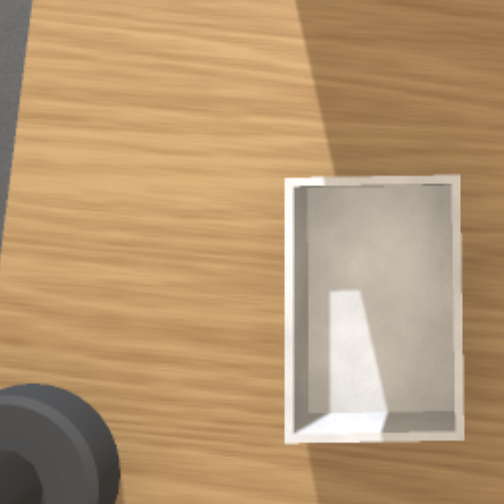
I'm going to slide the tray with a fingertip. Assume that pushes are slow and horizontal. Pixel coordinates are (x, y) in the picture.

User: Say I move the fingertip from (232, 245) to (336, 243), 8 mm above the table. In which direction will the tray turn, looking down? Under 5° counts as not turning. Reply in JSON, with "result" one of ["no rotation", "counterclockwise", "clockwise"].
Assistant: {"result": "clockwise"}
